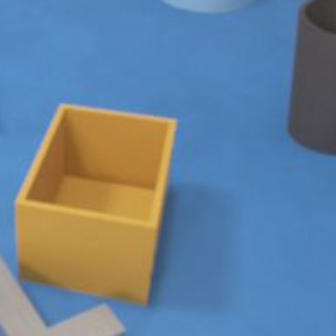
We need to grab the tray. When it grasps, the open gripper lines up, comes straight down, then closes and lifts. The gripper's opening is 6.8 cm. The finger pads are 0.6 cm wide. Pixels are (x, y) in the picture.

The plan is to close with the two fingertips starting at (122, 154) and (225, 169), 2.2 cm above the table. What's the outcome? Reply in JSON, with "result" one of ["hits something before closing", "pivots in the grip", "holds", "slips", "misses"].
{"result": "misses"}
